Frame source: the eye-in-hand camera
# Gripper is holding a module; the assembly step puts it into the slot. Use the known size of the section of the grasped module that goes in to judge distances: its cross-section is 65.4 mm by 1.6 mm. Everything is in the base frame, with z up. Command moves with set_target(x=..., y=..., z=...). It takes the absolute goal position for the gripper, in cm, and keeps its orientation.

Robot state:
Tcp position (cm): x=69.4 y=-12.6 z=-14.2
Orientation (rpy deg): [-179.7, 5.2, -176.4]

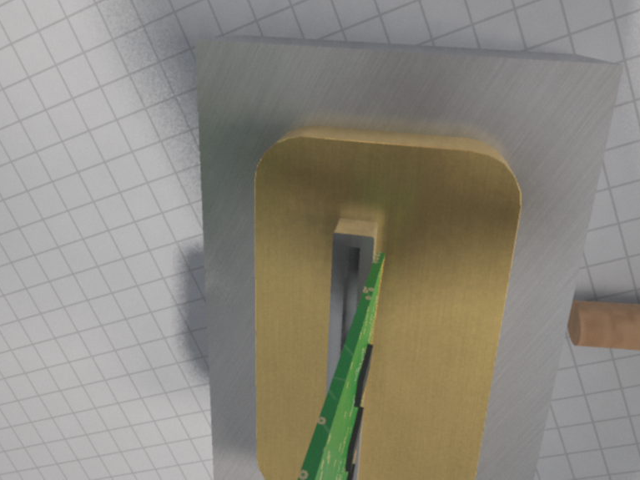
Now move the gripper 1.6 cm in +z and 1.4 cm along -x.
set_target(x=68.0, y=-12.6, z=-12.6)

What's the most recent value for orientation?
[-179.7, 5.2, -176.4]
